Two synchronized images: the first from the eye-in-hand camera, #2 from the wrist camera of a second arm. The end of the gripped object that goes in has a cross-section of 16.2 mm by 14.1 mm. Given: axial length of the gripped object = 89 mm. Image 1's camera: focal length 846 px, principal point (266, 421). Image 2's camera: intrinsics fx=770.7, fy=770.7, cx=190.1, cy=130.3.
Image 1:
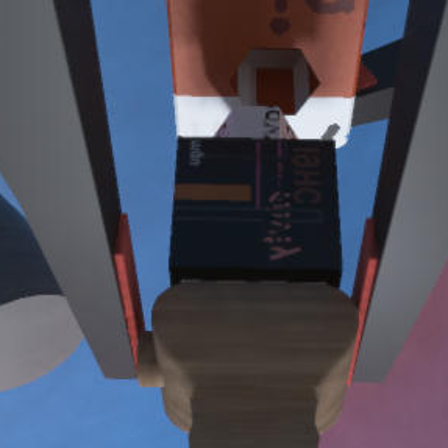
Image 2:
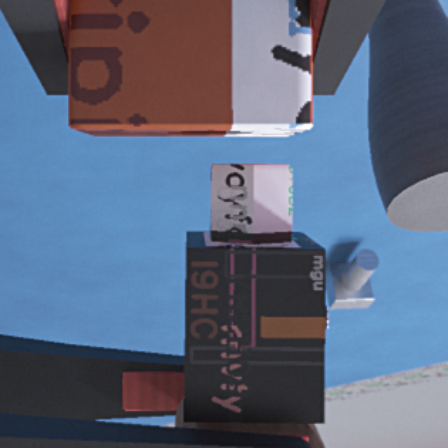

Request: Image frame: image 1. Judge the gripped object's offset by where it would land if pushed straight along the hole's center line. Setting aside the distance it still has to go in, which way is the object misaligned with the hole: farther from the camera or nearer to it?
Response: Farther

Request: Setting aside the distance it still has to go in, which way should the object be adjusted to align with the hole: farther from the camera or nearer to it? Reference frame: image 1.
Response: Nearer

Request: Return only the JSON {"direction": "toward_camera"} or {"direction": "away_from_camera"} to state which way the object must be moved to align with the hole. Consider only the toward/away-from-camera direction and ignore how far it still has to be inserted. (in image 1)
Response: {"direction": "toward_camera"}

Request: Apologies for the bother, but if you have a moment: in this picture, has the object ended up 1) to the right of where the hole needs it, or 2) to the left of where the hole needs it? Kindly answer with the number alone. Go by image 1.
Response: 2
